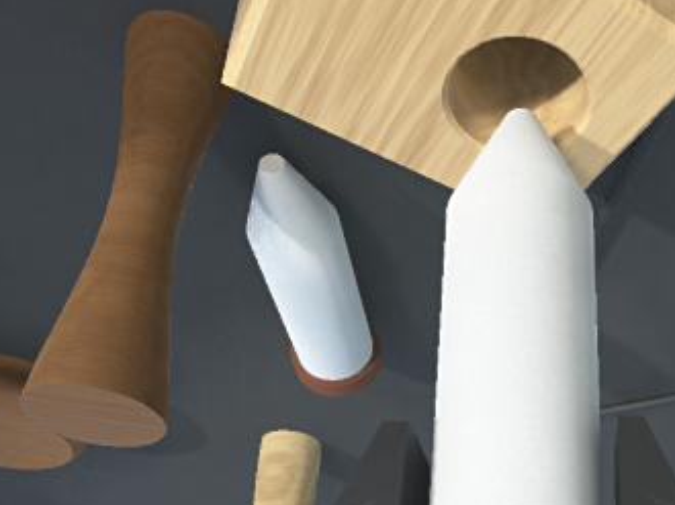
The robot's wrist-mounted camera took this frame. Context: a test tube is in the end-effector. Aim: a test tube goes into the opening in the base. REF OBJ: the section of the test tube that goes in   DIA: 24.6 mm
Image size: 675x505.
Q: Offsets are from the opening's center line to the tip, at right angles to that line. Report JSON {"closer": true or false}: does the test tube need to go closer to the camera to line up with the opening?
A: {"closer": true}
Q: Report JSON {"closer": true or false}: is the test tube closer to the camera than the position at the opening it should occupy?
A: {"closer": false}
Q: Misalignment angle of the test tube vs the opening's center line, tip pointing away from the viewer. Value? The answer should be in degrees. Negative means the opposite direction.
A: 0
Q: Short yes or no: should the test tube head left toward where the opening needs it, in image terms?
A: Yes
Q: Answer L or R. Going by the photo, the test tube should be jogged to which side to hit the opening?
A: L
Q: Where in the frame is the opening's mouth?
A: [518, 103]
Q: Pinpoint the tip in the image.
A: [521, 122]
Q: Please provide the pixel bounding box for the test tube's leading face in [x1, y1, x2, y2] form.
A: [504, 108, 538, 135]
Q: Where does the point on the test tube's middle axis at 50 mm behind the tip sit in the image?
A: [518, 360]
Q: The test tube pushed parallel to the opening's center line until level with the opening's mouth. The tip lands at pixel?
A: [521, 109]
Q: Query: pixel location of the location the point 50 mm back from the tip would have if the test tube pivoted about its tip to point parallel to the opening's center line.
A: [518, 360]
